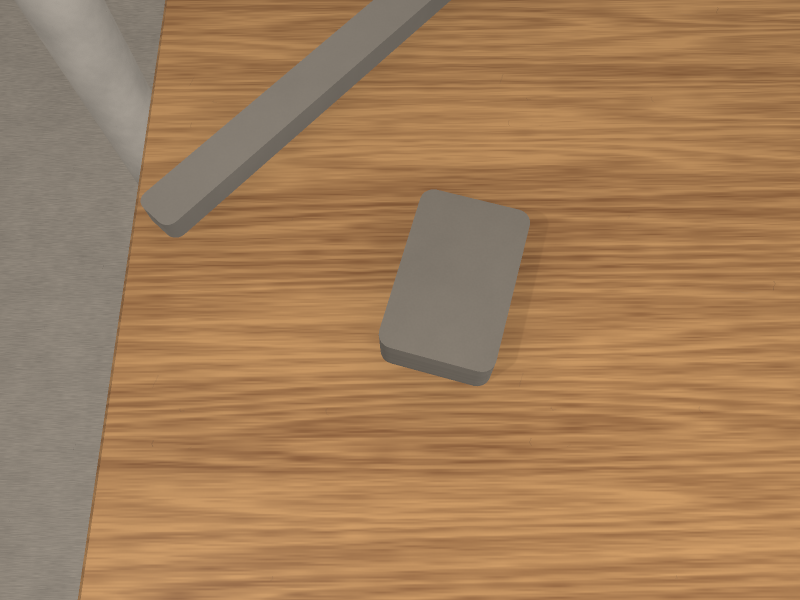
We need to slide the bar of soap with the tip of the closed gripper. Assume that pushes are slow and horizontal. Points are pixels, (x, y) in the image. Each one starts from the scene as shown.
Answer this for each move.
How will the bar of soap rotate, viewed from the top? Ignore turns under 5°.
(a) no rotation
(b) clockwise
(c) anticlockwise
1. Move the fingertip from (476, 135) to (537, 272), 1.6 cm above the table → b
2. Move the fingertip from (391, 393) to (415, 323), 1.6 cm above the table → b
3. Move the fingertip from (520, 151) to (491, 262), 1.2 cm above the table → b
